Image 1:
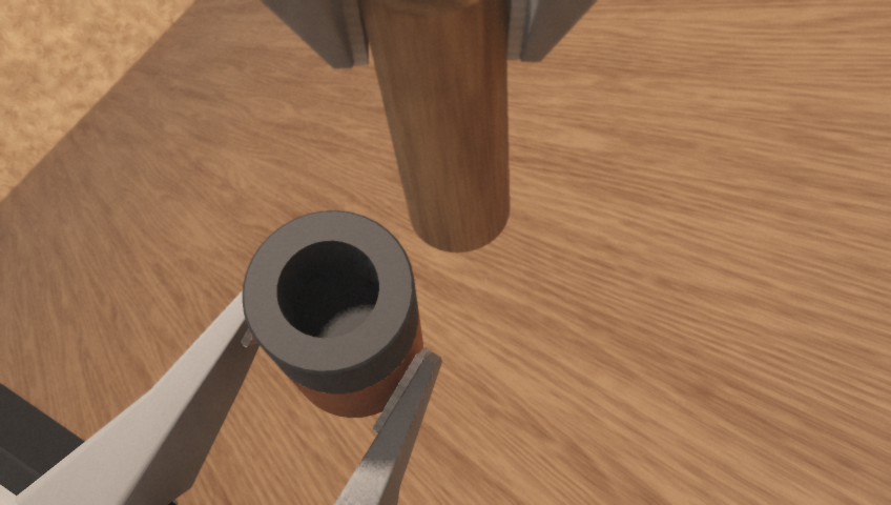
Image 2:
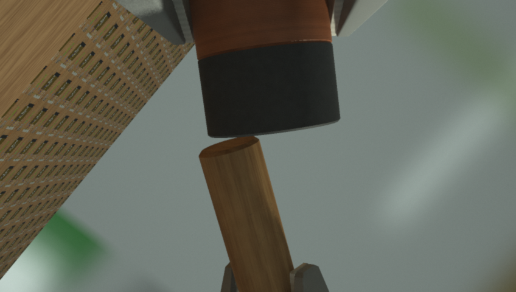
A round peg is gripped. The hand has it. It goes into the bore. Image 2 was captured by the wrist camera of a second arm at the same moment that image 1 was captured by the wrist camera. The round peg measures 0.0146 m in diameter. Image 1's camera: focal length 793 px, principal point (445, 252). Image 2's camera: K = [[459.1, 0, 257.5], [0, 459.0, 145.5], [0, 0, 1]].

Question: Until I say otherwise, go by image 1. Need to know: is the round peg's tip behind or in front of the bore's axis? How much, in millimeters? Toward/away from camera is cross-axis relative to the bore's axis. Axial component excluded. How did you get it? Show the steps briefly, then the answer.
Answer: Image 1: leading end at (459, 211), bore at (328, 288)
Image 2: leading end at (227, 144), bore at (273, 128)
Let g be the gap along the axis, d the offset away from image 1's camera, and s the offset to the right in image 1
s ≈ 20.7 mm
In image 1 it looks 2.1 mm out along the axis: 0.35 g + 0.9 d - 0.24 s = 2.1
In image 2 it looks 2.3 mm out along the axis: 1.0 g - 0.05 d - 0.05 s = 2.3
Solving: g = 3.7 mm, d = 6.4 mm
=> Behind, 6.4 mm

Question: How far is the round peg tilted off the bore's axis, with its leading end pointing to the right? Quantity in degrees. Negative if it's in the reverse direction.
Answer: 2

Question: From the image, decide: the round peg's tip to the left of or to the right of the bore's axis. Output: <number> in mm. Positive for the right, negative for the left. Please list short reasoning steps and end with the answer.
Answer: Leading end at (459, 211), bore at (328, 288)
Gap along the axis ≈ 3.7 mm
Pushed straight in, it lands at (459, 221)
Its miss has a component of 141.6 px to the right
Scale that way ≈ 6.83 px/mm
Offset = 141.6 / 6.83 = 20.7 mm
=> 20.7

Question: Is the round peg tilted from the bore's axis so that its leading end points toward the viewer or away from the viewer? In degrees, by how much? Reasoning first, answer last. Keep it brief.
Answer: If it were straight, the round peg would be seen about 24° from end-on
It's seen about 32° from end-on
Its tail end leans 32 - 24 = 8° away from the viewer, so its leading end points toward the viewer
=> Toward, 8°

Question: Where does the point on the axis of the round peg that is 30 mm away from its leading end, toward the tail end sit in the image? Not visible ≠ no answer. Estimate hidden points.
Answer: (441, 68)

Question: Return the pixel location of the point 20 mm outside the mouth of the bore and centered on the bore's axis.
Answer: (303, 234)

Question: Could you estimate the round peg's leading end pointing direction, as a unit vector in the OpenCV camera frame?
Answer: [0.08, 0.49, 0.87]

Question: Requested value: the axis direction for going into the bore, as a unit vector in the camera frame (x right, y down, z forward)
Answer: [0.01, 0.36, 0.93]

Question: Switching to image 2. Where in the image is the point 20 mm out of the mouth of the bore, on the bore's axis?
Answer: (286, 230)

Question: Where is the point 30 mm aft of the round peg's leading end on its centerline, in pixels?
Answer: (261, 261)

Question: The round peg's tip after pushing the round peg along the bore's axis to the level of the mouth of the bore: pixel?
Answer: (225, 128)
